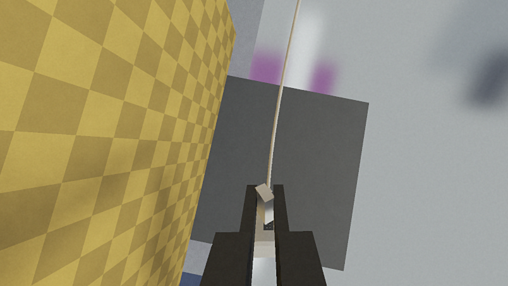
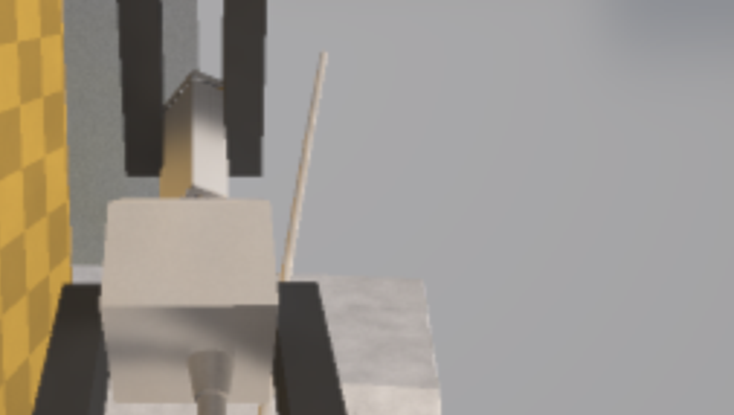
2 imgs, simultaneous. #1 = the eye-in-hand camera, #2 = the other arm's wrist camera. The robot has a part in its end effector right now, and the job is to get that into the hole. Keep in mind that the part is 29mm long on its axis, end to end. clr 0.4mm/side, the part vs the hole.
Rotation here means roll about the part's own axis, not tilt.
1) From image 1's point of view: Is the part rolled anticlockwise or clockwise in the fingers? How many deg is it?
30° anticlockwise

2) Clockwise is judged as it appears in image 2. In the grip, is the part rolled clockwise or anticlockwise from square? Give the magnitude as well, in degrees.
30° clockwise

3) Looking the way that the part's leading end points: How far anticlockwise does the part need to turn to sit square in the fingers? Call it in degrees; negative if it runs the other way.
-30
